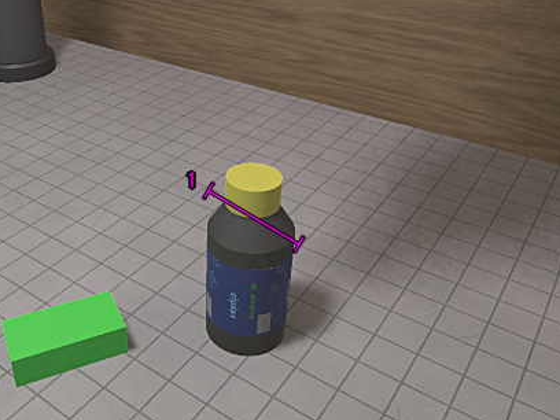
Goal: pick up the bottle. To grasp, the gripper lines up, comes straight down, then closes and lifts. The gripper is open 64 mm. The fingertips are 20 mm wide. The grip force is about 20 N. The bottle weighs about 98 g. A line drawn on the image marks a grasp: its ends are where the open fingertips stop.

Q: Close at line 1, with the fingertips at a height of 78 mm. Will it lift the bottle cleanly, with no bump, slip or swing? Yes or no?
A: Yes
